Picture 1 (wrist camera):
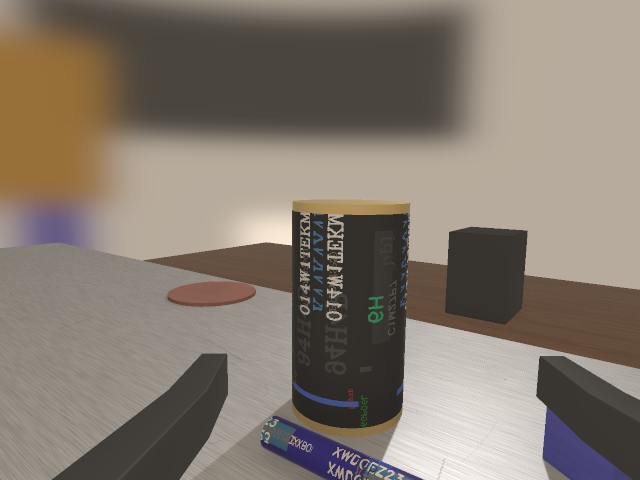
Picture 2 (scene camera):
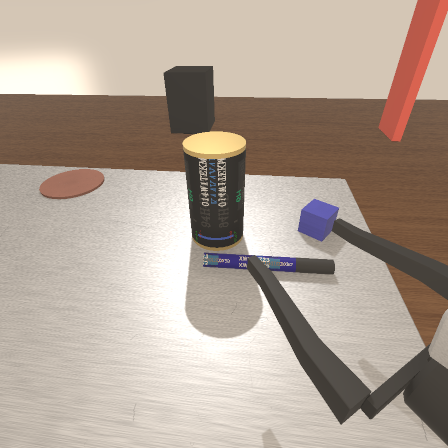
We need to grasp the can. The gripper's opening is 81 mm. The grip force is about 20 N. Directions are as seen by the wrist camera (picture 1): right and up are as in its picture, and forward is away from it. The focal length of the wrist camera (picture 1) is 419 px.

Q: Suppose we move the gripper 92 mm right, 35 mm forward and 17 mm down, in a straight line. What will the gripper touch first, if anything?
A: Nothing

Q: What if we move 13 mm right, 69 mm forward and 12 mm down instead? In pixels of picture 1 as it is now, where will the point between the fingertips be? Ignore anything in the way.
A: [388, 351]

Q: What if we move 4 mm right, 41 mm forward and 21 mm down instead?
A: [377, 398]

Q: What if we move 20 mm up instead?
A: [383, 300]

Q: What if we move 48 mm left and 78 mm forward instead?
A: [249, 319]
